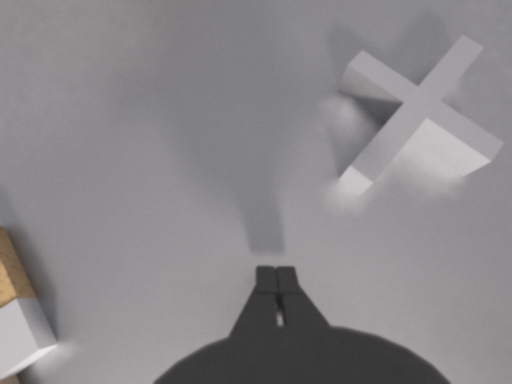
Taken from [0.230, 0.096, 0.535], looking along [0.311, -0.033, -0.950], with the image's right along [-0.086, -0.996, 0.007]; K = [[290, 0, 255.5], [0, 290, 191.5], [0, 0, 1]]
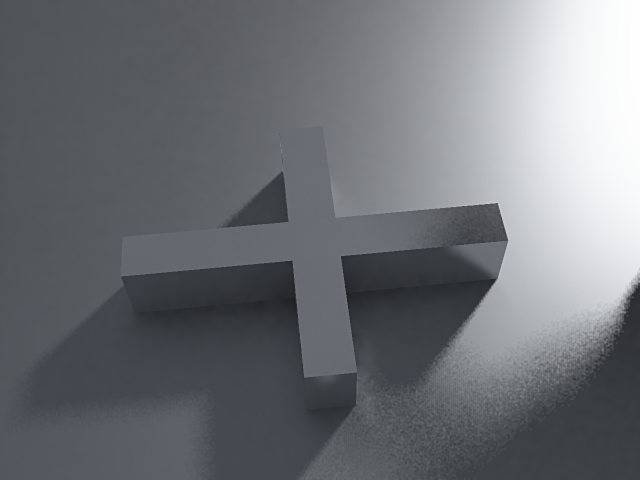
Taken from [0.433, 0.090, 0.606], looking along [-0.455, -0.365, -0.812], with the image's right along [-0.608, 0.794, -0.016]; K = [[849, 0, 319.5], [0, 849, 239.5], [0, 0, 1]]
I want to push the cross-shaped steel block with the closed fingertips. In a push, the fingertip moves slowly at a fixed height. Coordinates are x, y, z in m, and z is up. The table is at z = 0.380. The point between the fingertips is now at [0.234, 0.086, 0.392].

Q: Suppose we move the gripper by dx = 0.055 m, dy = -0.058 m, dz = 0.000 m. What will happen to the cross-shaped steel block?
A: It slides along with almost no turn.
